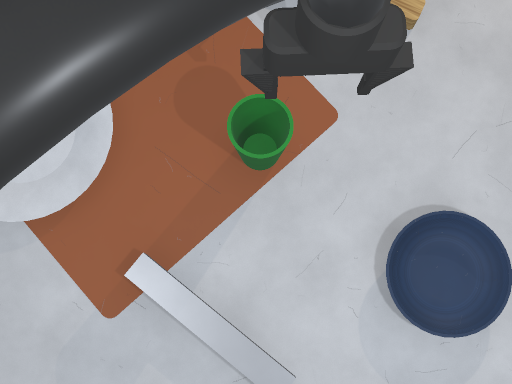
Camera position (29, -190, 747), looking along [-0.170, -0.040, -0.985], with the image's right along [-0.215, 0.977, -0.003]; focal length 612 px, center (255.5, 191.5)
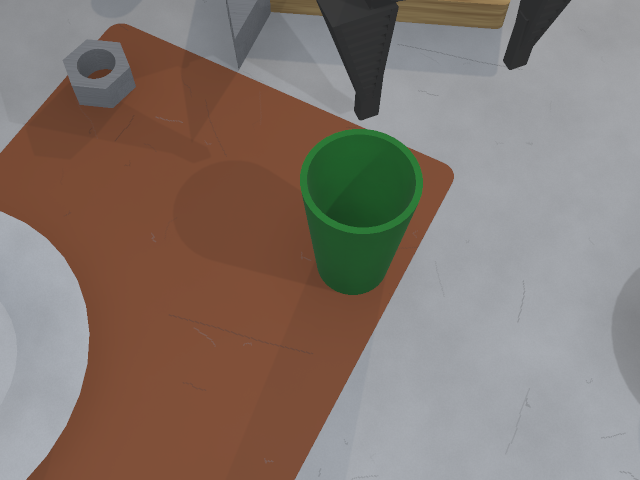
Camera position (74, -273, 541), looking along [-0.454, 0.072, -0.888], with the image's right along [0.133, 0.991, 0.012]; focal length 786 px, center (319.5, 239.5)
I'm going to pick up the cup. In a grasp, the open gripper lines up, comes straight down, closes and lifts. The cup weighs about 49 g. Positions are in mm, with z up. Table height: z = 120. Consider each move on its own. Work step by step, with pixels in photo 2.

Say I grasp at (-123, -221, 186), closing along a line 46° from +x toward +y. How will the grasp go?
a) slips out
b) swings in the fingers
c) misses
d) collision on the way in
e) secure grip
Open fingertips: (304, 172) and (414, 243)
Their height above the table: 66 mm
Way in: clear.
The fingers overlap it by 27 mm from their tips.
Width at the pads: 59 mm
Once gripped, the pads press on it head-on.
Weight: about 49 g
Center of mass: (356, 225), 1 mm horizontally from the middle of where it's gripped
The pads can hold that.
Answer: e

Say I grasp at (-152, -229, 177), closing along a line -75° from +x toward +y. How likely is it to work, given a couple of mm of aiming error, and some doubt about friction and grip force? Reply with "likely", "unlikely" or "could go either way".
Open fingertips: (276, 192) and (393, 151)
Their height above the table: 57 mm
Way in: clear.
The fingers overlap it by 36 mm from their tips.
They meet a corner or a slope.
That's too steep for friction to hold.
Answer: unlikely

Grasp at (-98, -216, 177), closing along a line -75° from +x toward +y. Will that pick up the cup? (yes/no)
Open fingertips: (313, 280) and (436, 234)
Their height above the table: 57 mm
Way in: clear.
The fingers overlap it by 36 mm from their tips.
They meet a corner or a slope.
That's too steep for friction to hold.
Answer: no

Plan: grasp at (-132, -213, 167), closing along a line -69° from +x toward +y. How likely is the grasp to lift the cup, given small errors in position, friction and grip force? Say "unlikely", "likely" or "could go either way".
Open fingertips: (312, 236) and (423, 184)
Their height above the table: 47 mm
Way in: a finger hits the cup at (308, 188).
Answer: unlikely

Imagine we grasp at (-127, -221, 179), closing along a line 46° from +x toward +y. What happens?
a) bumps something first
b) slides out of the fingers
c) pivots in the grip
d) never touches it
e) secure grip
Open fingertips: (303, 173) and (411, 242)
Their height above the table: 59 mm
Way in: clear.
The fingers overlap it by 34 mm from their tips.
Width at the pads: 58 mm
Once gripped, the pads press on it head-on.
Weight: about 49 g
Center of mass: (356, 225), 3 mm horizontally from the middle of where it's gripped
The pads can hold that.
Answer: e

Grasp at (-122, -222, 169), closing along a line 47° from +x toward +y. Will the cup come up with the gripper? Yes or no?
Open fingertips: (302, 192) and (410, 260)
Their height above the table: 49 mm
Way in: clear.
The fingers overlap it by 44 mm from their tips.
Width at the pads: 57 mm
Once gripped, the pads press on it about 5° from head-on.
Weight: about 49 g
Center of mass: (356, 225), 2 mm horizontally from the middle of where it's gripped
The pads can hold that.
Answer: Yes

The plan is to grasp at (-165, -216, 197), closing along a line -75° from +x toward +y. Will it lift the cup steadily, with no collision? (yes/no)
Open fingertips: (296, 148) and (417, 108)
Their height above the table: 77 mm
Way in: clear.
Between the pads: nothing. They close 7 mm to the side of it.
Answer: no
